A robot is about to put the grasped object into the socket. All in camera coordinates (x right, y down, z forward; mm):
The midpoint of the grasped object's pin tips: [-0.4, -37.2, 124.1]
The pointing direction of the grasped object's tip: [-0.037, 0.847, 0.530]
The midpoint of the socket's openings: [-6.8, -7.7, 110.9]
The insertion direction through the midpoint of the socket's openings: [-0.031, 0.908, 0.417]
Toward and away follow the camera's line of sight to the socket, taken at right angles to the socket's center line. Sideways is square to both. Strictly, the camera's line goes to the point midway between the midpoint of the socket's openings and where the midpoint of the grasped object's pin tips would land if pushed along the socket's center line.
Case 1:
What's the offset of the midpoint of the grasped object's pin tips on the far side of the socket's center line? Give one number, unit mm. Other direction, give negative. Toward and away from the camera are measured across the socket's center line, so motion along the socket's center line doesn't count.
24.2
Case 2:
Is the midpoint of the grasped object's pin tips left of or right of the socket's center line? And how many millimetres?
Right, 6.3 mm
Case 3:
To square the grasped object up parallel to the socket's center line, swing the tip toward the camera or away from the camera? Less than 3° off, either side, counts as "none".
Toward
